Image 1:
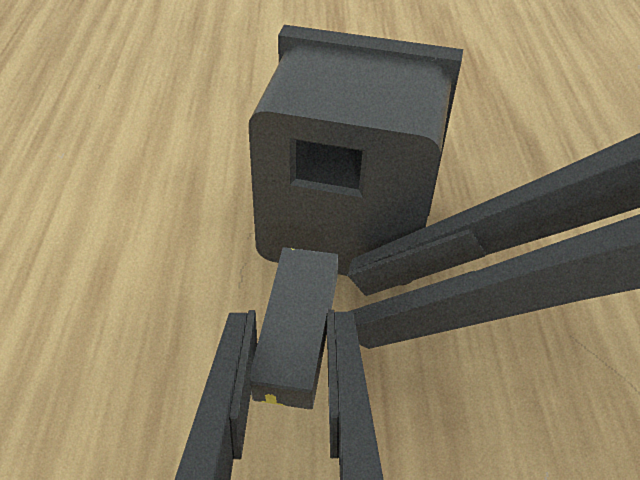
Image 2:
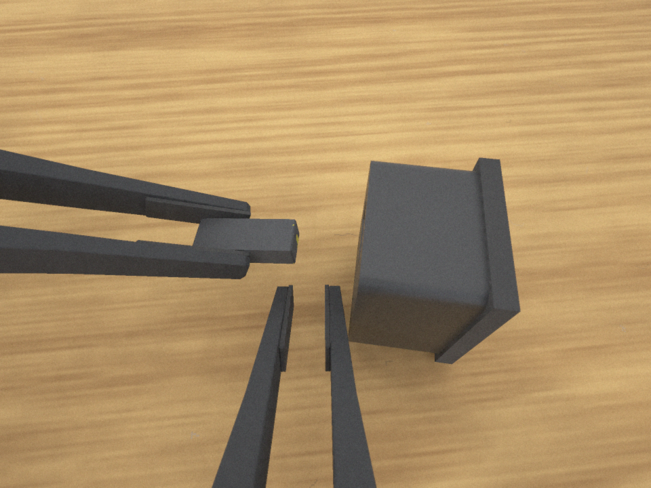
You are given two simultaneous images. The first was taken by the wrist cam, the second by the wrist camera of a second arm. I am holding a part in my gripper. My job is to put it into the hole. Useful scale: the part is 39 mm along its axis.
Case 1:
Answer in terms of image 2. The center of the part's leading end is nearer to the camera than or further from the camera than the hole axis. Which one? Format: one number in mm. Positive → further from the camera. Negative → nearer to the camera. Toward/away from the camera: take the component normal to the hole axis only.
+8.8

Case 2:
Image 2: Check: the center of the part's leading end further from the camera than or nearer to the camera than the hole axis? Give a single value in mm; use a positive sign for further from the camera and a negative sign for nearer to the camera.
+8.8

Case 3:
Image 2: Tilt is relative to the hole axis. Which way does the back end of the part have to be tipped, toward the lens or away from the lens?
Toward the lens

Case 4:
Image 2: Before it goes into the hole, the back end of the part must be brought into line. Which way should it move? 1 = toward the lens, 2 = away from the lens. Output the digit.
1

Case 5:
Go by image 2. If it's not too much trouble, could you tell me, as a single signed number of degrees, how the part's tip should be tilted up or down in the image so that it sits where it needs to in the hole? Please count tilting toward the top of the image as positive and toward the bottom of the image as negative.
-6°

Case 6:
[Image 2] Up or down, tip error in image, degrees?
Up 6°

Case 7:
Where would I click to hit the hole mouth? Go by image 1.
[327, 168]

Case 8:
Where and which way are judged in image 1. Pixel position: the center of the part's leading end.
[311, 260]

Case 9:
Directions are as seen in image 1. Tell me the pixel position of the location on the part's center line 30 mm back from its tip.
[288, 362]

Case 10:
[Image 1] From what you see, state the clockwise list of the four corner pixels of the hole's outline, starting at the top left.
[294, 143], [361, 154], [357, 192], [294, 182]

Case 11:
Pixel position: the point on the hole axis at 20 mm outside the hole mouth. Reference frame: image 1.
[310, 217]

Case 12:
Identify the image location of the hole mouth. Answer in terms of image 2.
[362, 230]

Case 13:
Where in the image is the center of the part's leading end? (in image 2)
[295, 241]

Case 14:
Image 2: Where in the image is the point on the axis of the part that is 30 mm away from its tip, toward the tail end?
[221, 240]

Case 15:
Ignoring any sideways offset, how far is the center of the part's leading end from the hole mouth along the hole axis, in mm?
24.6 mm

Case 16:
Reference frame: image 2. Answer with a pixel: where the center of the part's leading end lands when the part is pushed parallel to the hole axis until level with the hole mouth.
[359, 249]

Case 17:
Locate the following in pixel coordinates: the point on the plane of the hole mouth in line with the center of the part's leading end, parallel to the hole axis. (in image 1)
[330, 199]

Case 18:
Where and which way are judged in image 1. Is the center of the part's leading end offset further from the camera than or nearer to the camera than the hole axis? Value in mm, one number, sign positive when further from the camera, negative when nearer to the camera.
+10.6

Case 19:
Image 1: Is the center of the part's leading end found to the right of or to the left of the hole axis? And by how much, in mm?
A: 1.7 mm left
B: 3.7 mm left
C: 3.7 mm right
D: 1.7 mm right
C
